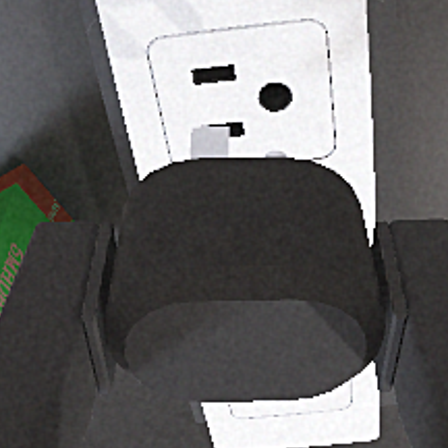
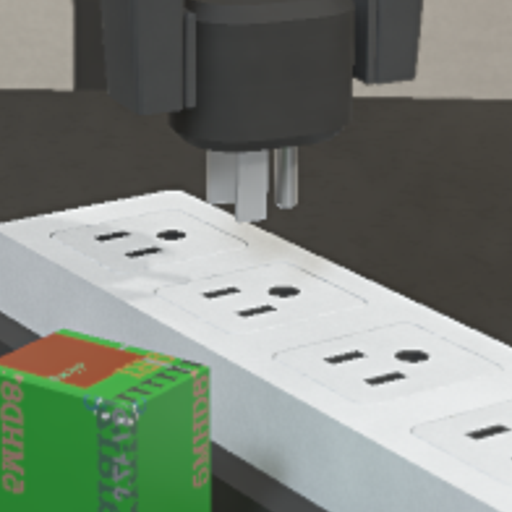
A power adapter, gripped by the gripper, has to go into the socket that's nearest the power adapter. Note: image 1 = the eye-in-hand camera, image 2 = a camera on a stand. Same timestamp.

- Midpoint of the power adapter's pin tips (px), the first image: (241, 160)
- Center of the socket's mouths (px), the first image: (245, 100)
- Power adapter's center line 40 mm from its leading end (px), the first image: (245, 330)
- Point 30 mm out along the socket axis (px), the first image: (245, 193)
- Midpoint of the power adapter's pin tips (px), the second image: (259, 208)
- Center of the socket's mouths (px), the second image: (259, 297)
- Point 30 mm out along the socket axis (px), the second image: (260, 154)
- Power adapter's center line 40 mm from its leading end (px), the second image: (262, 12)
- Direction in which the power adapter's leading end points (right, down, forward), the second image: [-0.01, 0.97, 0.23]
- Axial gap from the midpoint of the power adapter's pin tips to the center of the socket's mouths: 19.0 mm
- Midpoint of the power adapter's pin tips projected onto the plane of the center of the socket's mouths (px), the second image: (258, 299)
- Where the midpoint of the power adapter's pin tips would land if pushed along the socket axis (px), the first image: (241, 104)

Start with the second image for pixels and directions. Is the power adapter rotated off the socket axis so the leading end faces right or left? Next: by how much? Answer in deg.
Left, 0.6 degrees

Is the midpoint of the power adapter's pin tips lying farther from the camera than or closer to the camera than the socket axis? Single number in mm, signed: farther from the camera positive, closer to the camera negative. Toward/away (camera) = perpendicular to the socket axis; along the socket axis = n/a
-1.2

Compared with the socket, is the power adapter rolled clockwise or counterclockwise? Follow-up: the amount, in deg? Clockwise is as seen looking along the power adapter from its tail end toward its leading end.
Clockwise, 7.3 degrees

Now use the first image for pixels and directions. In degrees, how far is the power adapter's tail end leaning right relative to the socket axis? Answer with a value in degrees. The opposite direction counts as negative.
0.8
